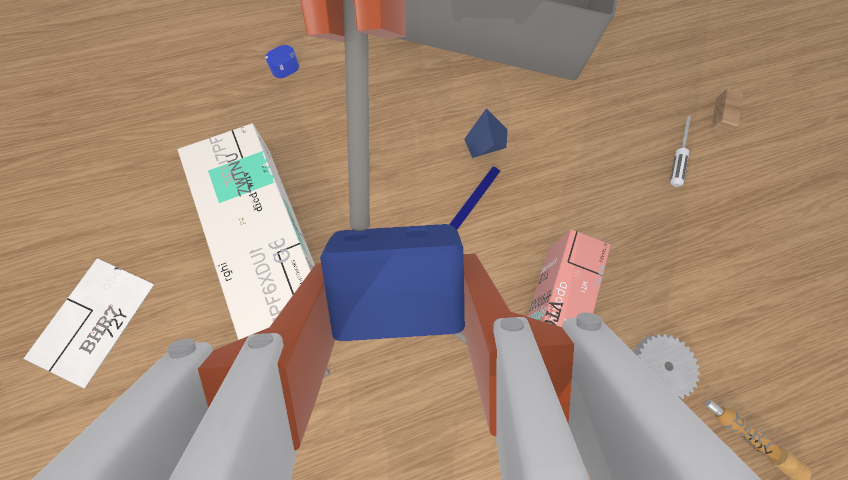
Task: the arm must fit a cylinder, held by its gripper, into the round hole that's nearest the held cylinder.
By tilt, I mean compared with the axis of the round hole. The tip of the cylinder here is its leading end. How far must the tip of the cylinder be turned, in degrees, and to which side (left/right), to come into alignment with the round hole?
5 degrees, right
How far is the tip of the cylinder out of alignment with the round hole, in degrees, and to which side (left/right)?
5 degrees, left
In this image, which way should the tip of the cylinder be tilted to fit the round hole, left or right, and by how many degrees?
Right, 5 degrees
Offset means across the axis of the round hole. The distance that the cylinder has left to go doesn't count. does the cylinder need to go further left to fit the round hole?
yes
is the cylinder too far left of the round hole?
no
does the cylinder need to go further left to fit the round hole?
yes
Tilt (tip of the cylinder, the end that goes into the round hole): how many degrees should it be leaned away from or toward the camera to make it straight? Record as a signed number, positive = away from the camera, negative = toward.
-2°
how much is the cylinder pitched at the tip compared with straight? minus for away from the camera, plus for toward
-2°
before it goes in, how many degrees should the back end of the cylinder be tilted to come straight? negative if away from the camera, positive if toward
-2°
